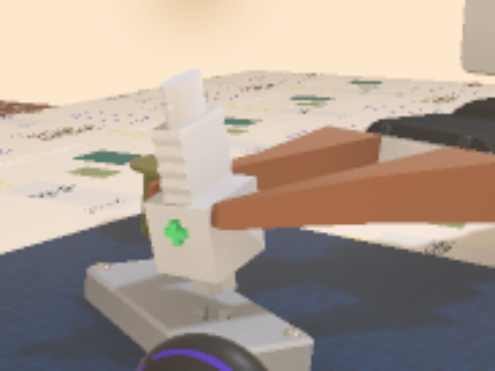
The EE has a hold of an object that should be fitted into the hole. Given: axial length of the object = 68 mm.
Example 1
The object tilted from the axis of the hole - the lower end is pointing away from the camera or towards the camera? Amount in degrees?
Away, 9 deg
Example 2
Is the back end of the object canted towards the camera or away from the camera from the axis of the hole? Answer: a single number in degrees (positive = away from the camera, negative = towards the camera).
-9
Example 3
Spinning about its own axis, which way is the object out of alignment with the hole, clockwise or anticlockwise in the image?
It's out anticlockwise.
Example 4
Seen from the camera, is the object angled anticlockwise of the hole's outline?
Yes
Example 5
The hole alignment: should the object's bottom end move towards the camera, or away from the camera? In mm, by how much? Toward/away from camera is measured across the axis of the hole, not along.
Unclear from this view: probably between 13.0 mm towards and 2.0 mm towards. I'd look again from closer, or from another side.
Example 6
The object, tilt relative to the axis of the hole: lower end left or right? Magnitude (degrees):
Right, 12 deg
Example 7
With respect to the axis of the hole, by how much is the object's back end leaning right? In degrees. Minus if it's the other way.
-12
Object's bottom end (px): x=215, y=288
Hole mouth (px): x=213, y=313
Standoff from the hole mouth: 5.5 mm
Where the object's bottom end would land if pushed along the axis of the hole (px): x=214, y=304
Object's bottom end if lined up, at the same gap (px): x=215, y=297
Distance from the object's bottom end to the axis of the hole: 8.9 mm
